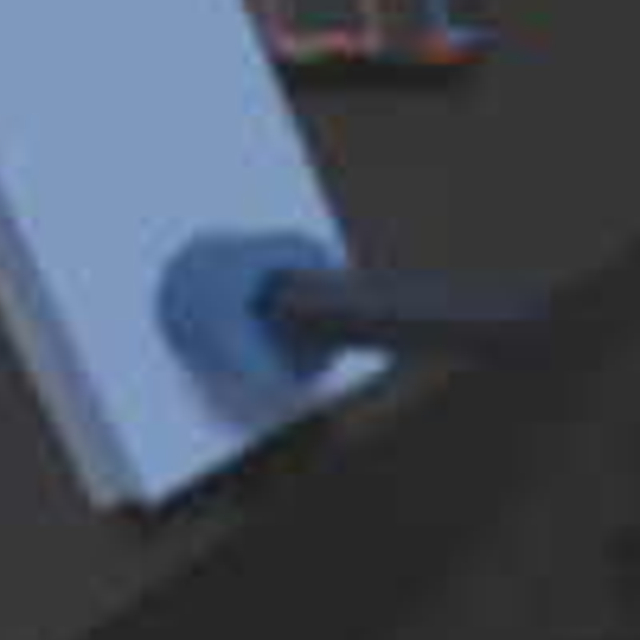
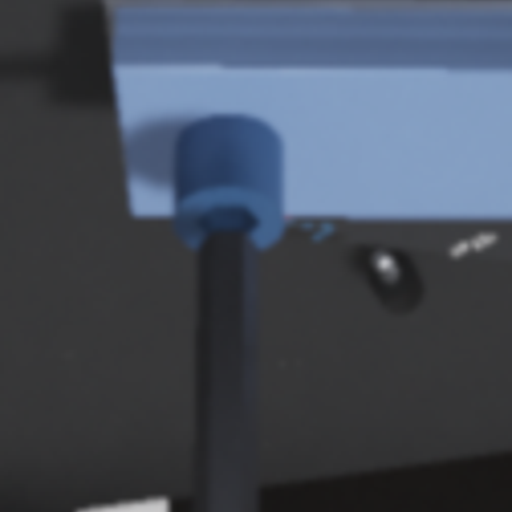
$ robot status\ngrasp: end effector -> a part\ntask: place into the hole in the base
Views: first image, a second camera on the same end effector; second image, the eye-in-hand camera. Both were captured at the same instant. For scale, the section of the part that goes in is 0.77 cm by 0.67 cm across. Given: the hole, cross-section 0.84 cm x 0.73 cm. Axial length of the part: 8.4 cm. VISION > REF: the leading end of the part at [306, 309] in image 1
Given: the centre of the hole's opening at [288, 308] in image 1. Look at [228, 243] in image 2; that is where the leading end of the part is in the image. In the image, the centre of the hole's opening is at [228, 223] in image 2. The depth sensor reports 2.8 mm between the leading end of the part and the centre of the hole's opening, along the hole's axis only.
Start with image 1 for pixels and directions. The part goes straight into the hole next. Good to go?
Yes. It's lined up and straight, so guide it straight in.
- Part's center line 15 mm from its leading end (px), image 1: [407, 316]
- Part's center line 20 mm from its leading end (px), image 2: [226, 390]
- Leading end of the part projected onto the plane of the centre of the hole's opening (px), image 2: [228, 223]
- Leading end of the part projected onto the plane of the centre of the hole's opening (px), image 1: [289, 307]
